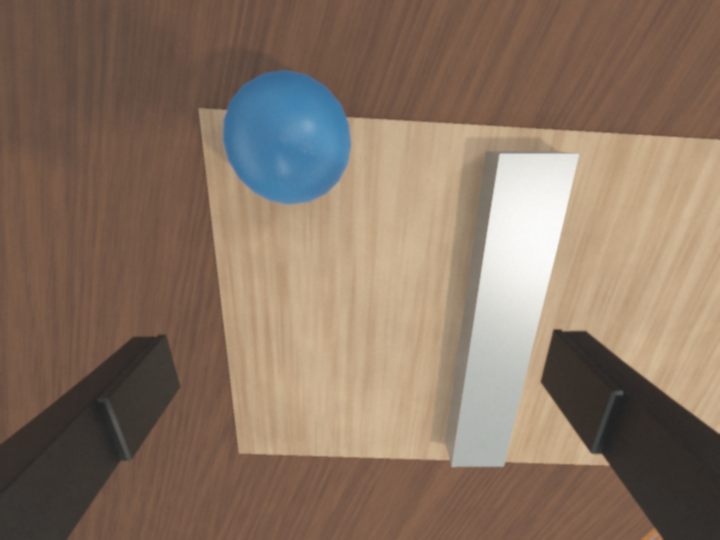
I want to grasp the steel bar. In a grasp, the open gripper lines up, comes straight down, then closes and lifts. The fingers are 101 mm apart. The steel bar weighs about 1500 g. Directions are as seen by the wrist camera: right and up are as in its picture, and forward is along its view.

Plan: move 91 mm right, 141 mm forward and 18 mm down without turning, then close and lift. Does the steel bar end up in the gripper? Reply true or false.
true

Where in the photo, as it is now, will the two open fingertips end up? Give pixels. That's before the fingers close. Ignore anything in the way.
(419, 332) and (567, 330)

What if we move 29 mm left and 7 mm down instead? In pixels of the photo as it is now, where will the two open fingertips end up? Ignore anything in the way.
(66, 387) and (437, 382)

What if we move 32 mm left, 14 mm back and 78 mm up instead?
(3, 39) and (440, 34)
